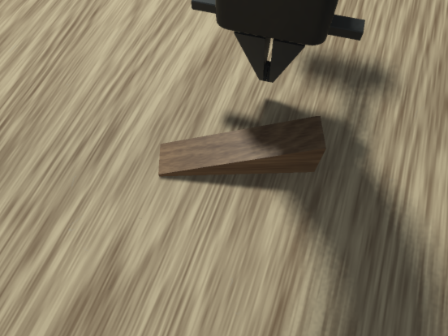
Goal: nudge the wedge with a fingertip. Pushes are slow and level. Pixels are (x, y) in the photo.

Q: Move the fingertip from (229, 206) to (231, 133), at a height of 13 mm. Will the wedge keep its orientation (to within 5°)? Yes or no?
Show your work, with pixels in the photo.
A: In the photo, it goes mostly up.
The center of mass is at (258, 150).
The push's line passes left of the center of mass.
Pushing up, left of the center of mass, turns it clockwise.
Answer: No
